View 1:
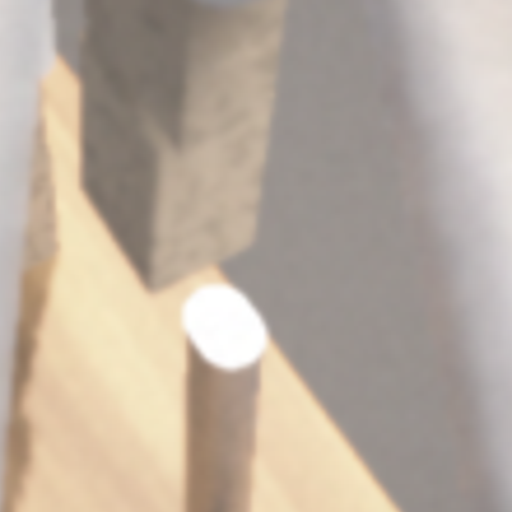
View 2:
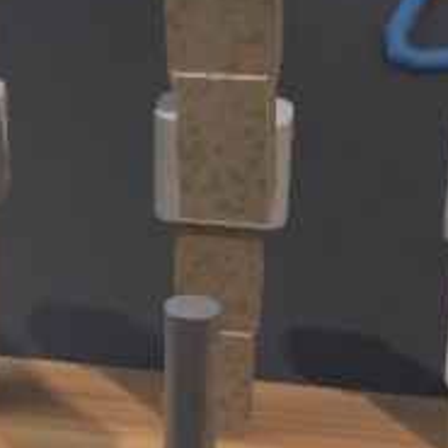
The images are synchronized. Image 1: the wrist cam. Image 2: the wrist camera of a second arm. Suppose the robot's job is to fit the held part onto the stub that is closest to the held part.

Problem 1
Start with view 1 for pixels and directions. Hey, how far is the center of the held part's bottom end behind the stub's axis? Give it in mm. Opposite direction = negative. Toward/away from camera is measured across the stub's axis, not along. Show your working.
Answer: View 1: leading end at [164, 213], stub at [224, 325]
View 2: leading end at [227, 201], stub at [192, 306]
Let g be the gap along the axis, d the offset away from view 1's camera, and s the offset to the right in view 1
s ≈ -5.4 mm
In view 1 it looks 8.9 mm out along the axis: 0.47 g + 0.88 d + 0.03 s = 8.9
In view 2 it looks 14.9 mm out along the axis: 0.82 g - 0.37 d - 0.43 s = 14.9
Solving: g = 16.1 mm, d = 1.7 mm
Answer: +1.7
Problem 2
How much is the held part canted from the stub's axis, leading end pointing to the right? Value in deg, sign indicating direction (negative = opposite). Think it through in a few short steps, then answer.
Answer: Leading end at [164, 213]
20 mm back along its center line: [174, 79]
If it were straight, that would be at [164, 74]
The difference has a component of 10.1 px to the right
At about 13.02 px/mm, that's 10.1 / 13.02 = 0.8 mm
Its back end leans asin(0.8 / 20) = 2° that way, so its leading end points to the left
Answer: -2
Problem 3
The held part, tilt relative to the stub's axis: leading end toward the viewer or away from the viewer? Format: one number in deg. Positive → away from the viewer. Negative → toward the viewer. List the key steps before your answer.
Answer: Leading end at [164, 213]
20 mm back along its center line: [174, 79]
If it were straight, that would be at [164, 74]
The difference has a component of 4.6 px toward the viewer
At about 10.72 px/mm, that's 4.6 / 10.72 = 0.4 mm
Its back end leans asin(0.4 / 20) = 1° that way, so its leading end points away from the viewer
Answer: +1
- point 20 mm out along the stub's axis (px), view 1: [229, 206]
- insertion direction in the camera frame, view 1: [0.01, 0.69, 0.73]
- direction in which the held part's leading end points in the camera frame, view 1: [-0.03, 0.67, 0.74]
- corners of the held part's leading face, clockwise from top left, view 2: [189, 180], [276, 185], [268, 224], [177, 218]
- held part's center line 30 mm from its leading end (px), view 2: [224, 8]
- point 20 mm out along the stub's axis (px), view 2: [194, 187]
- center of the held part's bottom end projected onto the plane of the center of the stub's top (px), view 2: [224, 295]
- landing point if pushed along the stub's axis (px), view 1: [165, 307]
